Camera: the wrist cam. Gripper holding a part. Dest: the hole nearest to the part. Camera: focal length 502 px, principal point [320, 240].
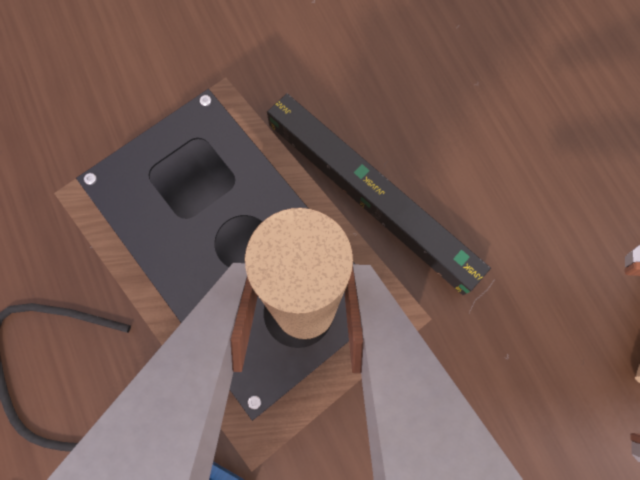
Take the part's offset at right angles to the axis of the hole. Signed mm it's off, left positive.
-3 mm
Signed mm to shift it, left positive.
3 mm
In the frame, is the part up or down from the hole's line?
It's up from the line in the frame.
